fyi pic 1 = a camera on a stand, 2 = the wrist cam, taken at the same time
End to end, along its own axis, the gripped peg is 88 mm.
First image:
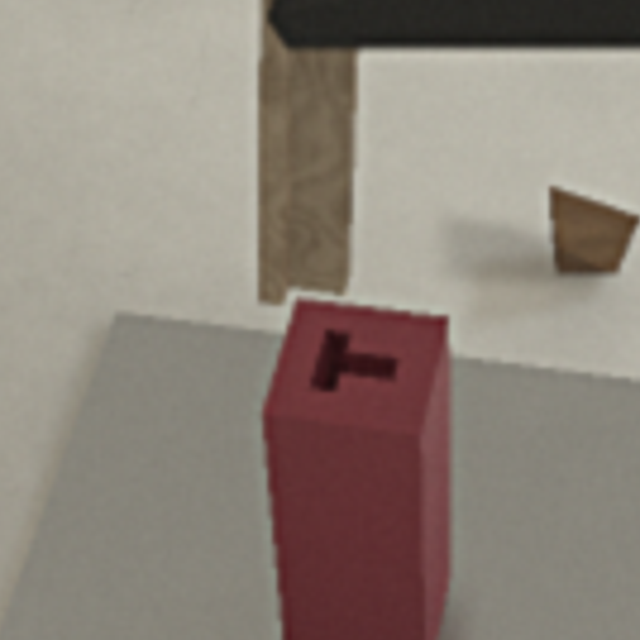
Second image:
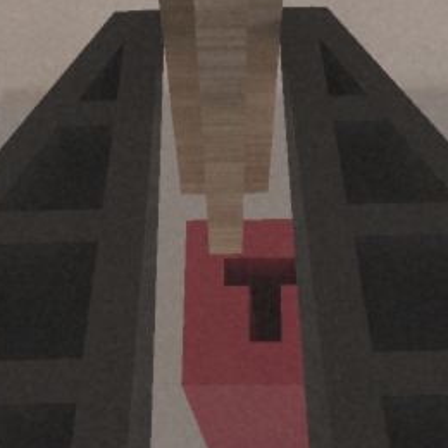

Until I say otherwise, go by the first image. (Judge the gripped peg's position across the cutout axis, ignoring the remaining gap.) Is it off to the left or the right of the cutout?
left

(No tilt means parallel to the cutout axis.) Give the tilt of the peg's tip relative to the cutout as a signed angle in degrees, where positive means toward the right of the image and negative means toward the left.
-4°

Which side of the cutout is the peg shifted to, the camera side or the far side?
The camera side, 2.7 mm.

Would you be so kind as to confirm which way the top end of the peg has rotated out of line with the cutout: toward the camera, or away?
Away
